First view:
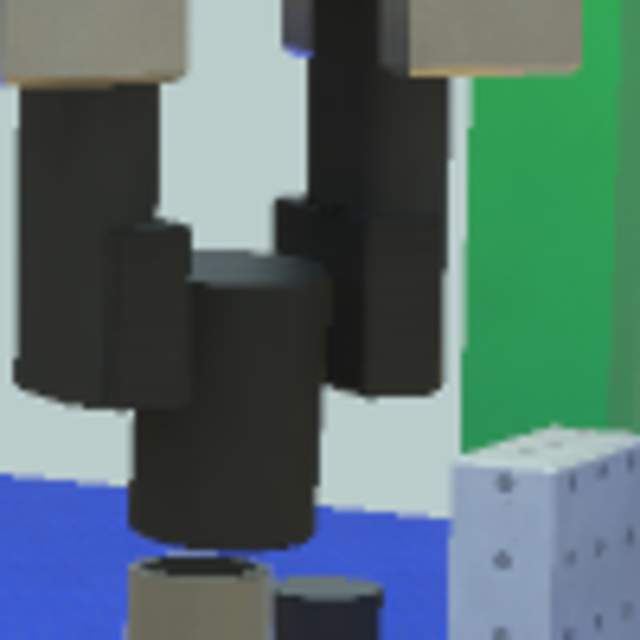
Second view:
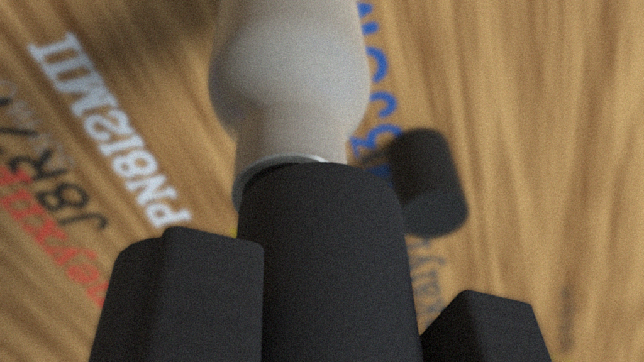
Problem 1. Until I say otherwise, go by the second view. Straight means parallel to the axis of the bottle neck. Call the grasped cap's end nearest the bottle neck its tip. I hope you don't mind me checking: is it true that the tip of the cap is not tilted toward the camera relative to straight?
No

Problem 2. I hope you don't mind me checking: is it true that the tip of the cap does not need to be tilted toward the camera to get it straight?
Yes

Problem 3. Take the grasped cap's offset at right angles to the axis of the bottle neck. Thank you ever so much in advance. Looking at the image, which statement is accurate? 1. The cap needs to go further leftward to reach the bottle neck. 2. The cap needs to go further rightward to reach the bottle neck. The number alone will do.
1

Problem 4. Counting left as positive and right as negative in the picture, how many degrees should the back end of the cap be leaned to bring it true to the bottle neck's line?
-2°

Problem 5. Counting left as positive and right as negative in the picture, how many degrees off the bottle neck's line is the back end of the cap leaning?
2°

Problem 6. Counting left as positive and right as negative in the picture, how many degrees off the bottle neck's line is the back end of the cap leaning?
2°
